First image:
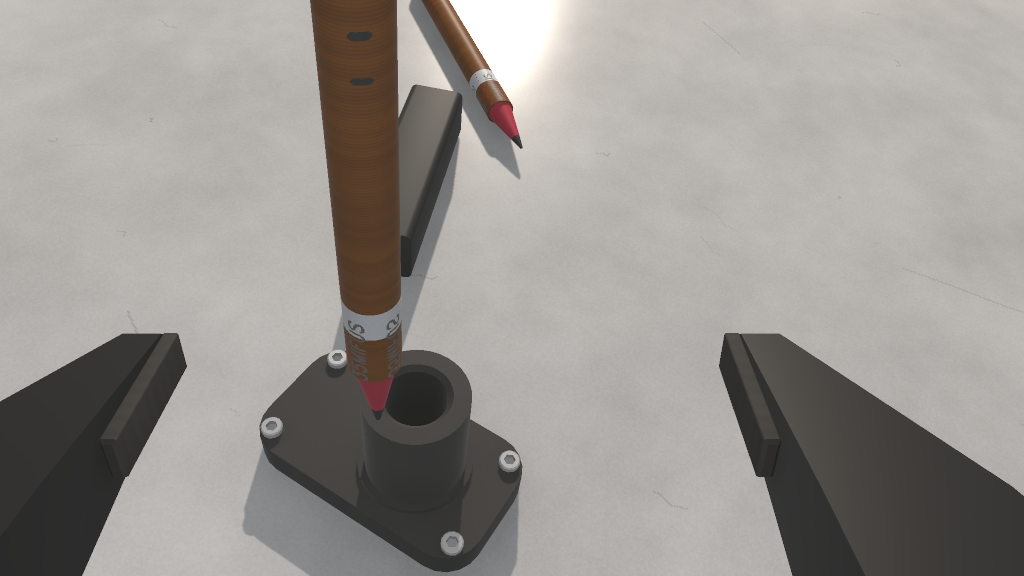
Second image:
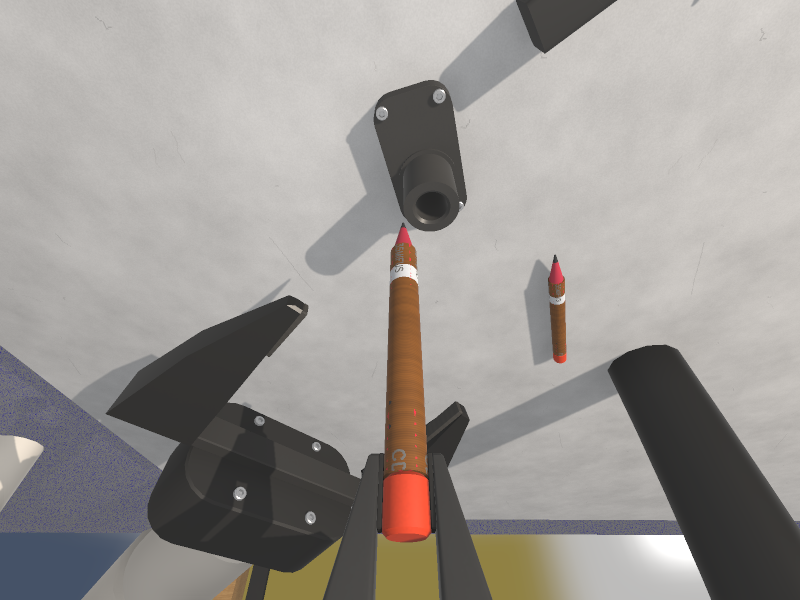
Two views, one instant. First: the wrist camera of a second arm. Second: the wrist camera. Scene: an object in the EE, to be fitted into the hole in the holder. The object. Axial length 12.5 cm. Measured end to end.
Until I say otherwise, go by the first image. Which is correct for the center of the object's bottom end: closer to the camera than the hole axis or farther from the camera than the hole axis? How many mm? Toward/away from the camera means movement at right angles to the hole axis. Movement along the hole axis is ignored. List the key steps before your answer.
The first image: leading end at [378, 418], hole at [416, 395]
The second image: leading end at [403, 223], hole at [431, 208]
Let g be the gap along the axis, d the offset away from the first image's camera, and s the offset to the right in the first image
s ≈ -8.9 mm
In the first image it looks -5.0 mm out along the axis: 0.54 g + 0.84 d + 0.03 s = -5.0
In the second image it looks 5.1 mm out along the axis: 0.51 g - 0.59 d + 0.62 s = 5.1
Solving: g = 8.2 mm, d = -10.9 mm
So: 10.9 mm closer
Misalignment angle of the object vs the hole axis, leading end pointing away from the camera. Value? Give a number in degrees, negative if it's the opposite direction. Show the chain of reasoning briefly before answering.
Leading end at [378, 418]
50 mm back along its center line: [369, 270]
If it were straight, that would be at [369, 270]
The difference has a component of 0.0 px farther from the camera
At about 4.22 px/mm, that's 0.0 / 4.22 = 0.0 mm
Its back end leans asin(0.0 / 50) = 0° that way
So: 0
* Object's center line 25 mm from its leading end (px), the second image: [403, 256]
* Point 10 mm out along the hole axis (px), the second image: [432, 219]
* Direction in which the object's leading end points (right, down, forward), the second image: [0.00, -0.71, 0.71]
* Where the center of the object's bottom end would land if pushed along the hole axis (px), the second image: [403, 214]
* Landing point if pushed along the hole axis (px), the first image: [379, 436]
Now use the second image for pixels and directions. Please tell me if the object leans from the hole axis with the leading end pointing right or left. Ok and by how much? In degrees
0°
